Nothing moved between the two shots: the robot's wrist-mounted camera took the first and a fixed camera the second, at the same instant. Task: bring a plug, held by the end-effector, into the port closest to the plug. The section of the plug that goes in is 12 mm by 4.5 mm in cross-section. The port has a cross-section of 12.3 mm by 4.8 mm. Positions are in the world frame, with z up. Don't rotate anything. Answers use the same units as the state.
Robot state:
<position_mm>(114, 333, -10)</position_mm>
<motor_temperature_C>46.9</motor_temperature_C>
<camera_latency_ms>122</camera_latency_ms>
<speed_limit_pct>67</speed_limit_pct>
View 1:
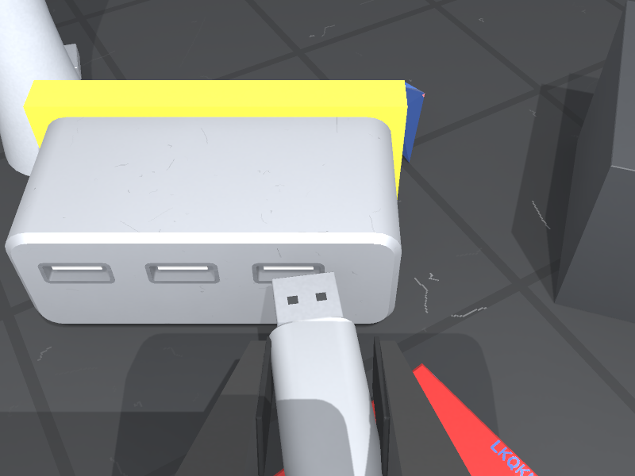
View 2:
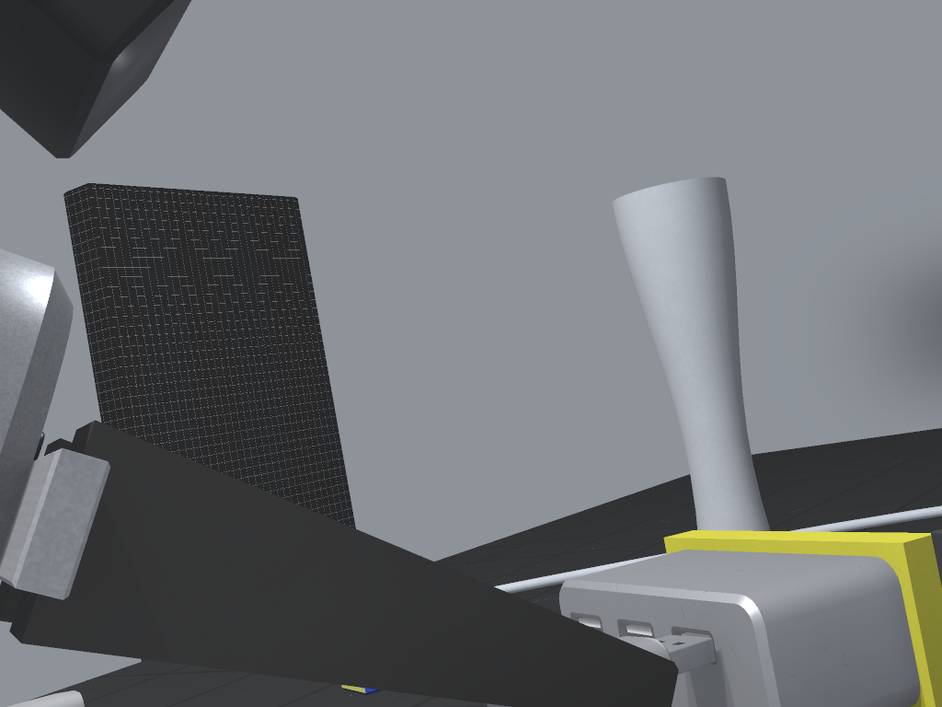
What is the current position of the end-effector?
(114, 333, -10)
